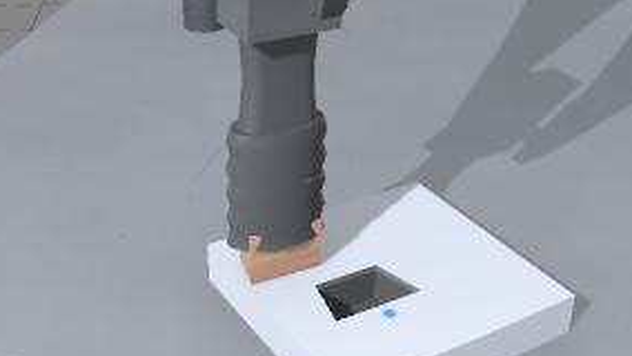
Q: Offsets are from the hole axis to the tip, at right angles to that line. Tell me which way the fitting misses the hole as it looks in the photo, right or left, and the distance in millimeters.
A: Left, 15.3 millimeters
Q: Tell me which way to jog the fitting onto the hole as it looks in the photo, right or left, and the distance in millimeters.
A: Right, 15.3 millimeters
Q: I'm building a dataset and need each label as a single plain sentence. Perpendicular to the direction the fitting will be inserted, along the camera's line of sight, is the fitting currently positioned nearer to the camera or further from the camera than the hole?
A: It is positioned further from the camera.
